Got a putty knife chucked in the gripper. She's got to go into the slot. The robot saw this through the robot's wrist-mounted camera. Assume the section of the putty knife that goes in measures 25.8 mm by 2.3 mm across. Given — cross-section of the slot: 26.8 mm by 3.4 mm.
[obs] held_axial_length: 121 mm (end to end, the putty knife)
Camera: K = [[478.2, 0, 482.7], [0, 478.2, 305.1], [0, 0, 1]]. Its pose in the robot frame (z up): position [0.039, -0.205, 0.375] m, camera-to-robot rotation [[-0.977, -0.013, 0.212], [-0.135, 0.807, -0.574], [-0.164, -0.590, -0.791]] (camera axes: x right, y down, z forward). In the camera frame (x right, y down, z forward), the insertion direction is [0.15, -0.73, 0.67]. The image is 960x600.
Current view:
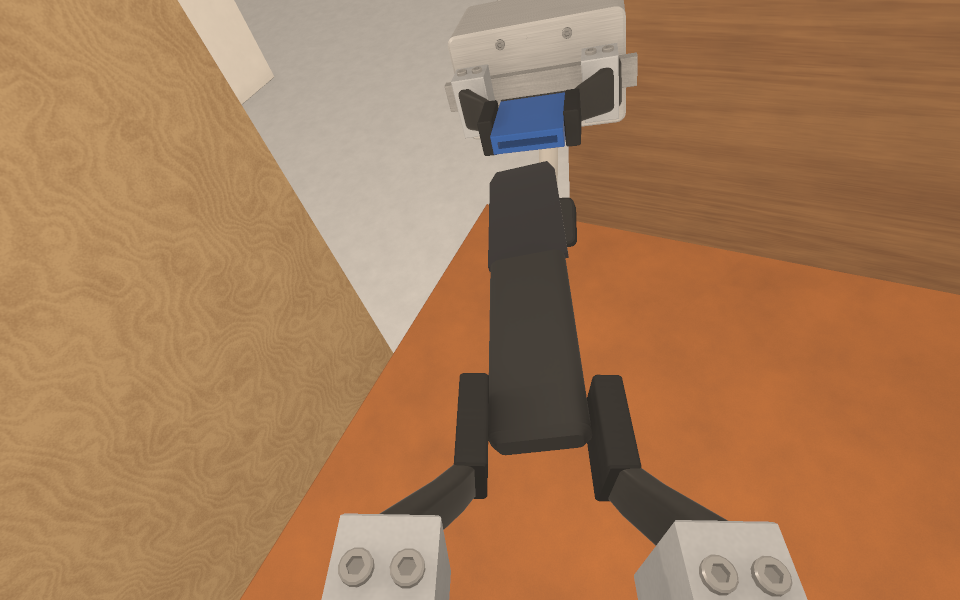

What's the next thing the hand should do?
Tilt the putty knife's rear end 7° left and 2° farther from the camera, pivoting on its tip. Roll it 3° clockwise, as seen from its rear end. Move the putty knife 3 mm farther from the camera. Then guide it straight in.

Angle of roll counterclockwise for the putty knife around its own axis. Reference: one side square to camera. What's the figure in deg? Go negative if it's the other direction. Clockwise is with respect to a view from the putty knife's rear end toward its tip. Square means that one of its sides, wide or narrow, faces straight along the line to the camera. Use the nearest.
8

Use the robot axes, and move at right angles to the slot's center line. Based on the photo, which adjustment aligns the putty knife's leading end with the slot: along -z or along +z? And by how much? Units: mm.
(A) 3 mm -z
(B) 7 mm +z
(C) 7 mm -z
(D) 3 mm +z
A

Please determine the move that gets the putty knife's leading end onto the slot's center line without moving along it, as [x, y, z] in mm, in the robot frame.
[0.5, 0.4, -3.3]

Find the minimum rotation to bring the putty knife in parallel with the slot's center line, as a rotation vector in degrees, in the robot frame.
[-1, 1, -8]

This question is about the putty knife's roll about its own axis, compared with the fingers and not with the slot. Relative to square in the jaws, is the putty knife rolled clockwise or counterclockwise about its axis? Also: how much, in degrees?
15° counterclockwise
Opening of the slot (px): [527, 142]
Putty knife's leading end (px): [521, 167]
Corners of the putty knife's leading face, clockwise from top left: [496, 172], [547, 160], [547, 163], [496, 174]
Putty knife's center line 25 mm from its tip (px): [523, 203]
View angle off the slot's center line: 29°
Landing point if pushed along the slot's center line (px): [527, 135]
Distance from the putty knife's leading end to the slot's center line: 3 mm
